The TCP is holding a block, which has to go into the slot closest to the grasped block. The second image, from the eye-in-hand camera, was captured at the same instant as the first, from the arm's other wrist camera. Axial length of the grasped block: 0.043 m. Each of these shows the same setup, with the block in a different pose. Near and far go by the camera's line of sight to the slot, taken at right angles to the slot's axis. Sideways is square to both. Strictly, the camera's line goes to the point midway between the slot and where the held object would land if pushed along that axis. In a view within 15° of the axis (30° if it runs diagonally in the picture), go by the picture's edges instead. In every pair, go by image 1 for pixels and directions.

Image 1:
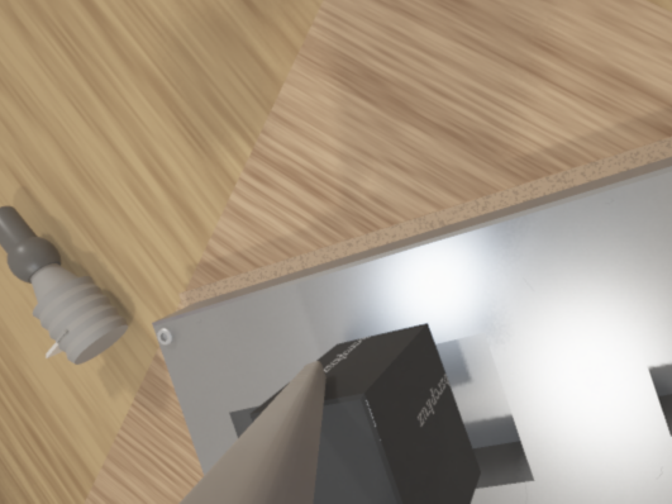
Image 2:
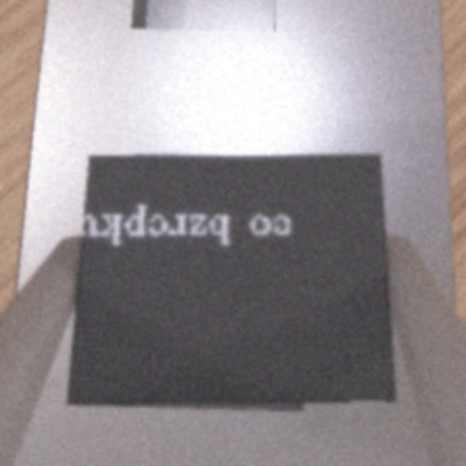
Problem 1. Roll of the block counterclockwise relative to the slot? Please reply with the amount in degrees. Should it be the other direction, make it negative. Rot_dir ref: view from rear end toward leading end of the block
1
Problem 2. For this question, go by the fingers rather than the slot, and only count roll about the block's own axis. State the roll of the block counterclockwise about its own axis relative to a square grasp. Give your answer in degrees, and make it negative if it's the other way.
0

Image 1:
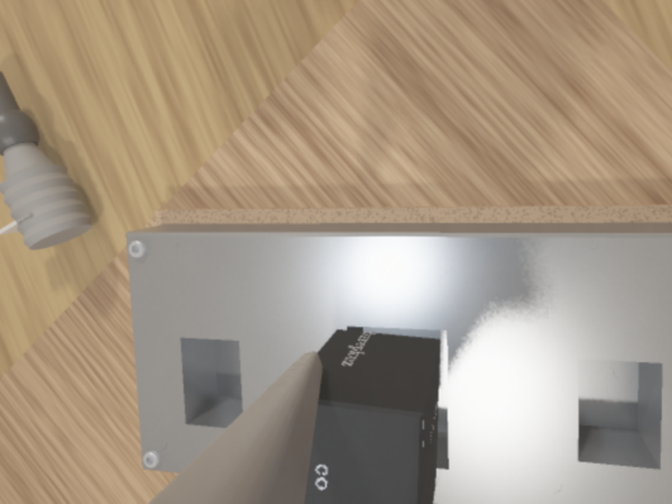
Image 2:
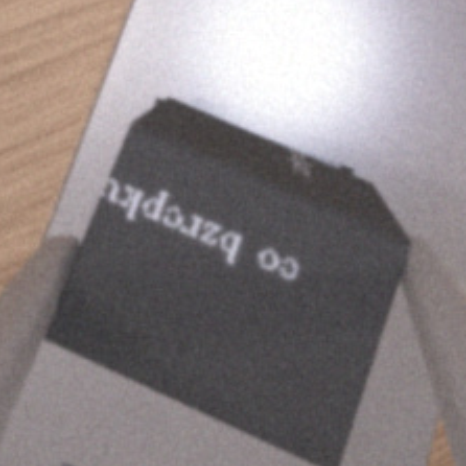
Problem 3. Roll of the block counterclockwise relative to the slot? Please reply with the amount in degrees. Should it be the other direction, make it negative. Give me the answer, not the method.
-3
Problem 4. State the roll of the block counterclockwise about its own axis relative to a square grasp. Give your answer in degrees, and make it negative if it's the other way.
-22

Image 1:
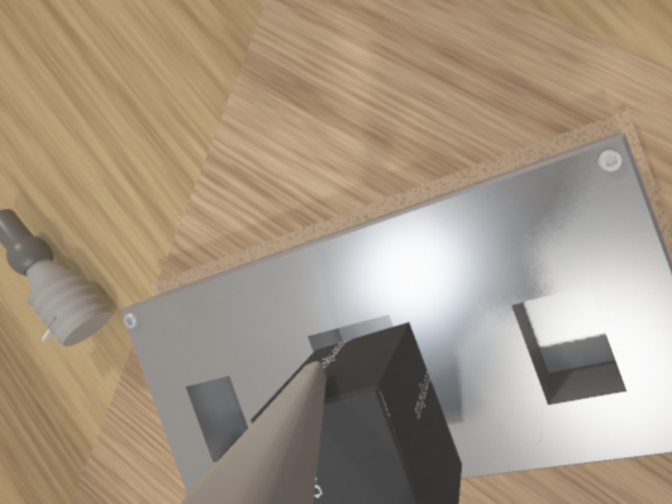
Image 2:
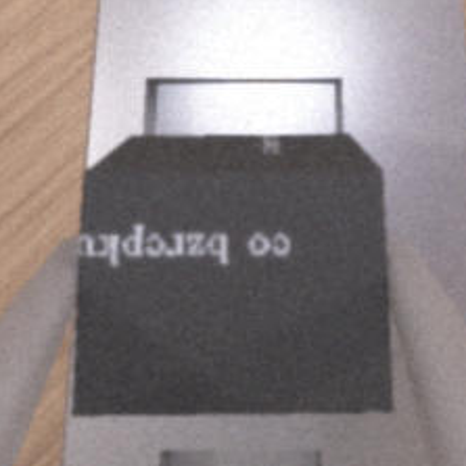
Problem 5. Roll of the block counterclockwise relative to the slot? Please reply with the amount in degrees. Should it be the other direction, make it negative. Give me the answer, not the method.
0
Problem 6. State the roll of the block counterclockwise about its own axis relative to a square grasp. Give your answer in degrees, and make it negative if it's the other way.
0
